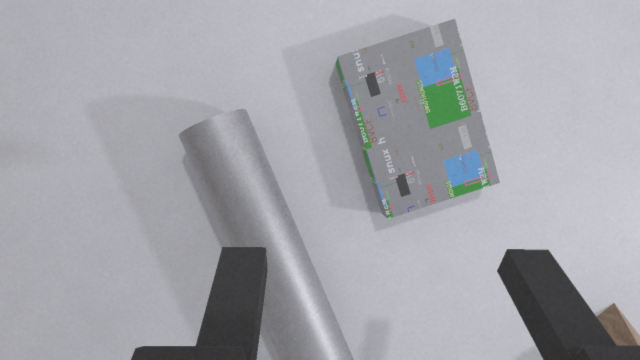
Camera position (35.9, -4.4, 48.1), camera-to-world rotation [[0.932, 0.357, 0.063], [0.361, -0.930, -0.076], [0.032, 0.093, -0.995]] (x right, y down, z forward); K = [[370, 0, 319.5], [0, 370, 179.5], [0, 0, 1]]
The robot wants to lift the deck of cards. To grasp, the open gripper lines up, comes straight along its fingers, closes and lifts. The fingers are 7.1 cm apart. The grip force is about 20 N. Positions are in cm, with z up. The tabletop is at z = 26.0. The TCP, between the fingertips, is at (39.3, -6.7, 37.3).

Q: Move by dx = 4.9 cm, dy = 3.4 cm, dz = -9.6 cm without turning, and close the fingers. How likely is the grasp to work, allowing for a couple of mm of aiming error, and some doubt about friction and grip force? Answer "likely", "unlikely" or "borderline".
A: unlikely
